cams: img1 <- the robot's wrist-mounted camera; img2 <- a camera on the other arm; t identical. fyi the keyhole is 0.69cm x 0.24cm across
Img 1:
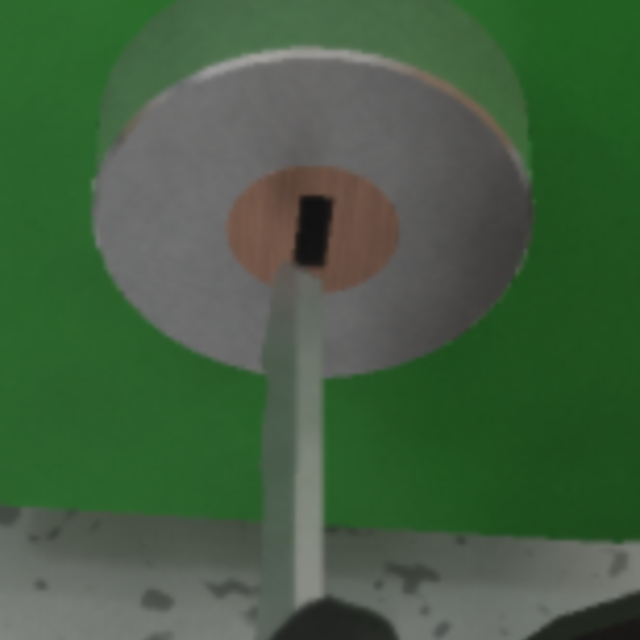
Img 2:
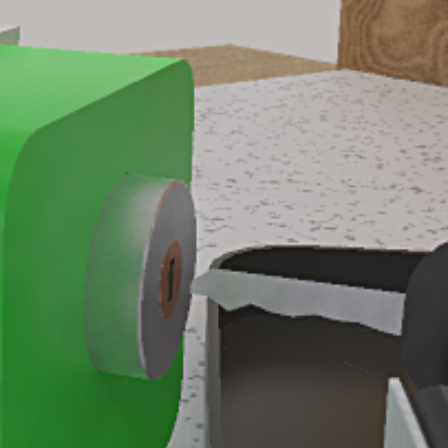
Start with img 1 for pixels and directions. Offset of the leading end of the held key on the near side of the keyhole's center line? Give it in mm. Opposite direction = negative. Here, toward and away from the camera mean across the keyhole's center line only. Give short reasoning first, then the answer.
Img 1: tip at (290, 272), keyhole at (313, 231)
Img 2: tip at (192, 286), keyhole at (170, 279)
Let g be the gap along the axis, d the offset away from img 1's camera, and s the offset to the right in img 1
s ≈ -1.6 mm
In img 1 it looks 2.8 mm out along the axis: 0.7 g + 0.72 d + 0.01 s = 2.8
In img 2 it looks 0.7 mm across the axis (down is positive): 0.91 d - 0.4 s = 0.7
Solving: g = 4.0 mm, d = 0.1 mm
Final answer: -0.1

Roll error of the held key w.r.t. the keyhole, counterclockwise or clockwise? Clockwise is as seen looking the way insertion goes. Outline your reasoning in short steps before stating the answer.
Across its tip, its midline runs from (278, 268) to (302, 276)
Matched to the keyhole, that would run from (277, 271) to (303, 273)
So it's rolled about 21° clockwise
Final answer: Clockwise

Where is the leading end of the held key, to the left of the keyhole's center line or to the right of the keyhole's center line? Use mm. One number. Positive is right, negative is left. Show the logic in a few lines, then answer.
Tip at (290, 272), keyhole at (313, 231)
Gap along the axis ≈ 3.9 mm
Pushed straight in, it lands at (290, 232)
Its miss has a component of 22.3 px left
Scale that way ≈ 14.06 px/mm
Offset = 22.3 / 14.06 = 1.6 mm
Final answer: -1.6
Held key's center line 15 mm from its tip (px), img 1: (288, 438)
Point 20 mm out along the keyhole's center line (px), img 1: (312, 450)
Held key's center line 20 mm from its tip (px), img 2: (321, 304)
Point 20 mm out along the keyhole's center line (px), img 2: (297, 296)
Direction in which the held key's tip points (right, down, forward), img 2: [-0.95, -0.09, 0.31]
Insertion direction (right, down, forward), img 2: [-0.95, -0.09, 0.31]
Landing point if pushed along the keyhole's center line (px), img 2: (167, 283)
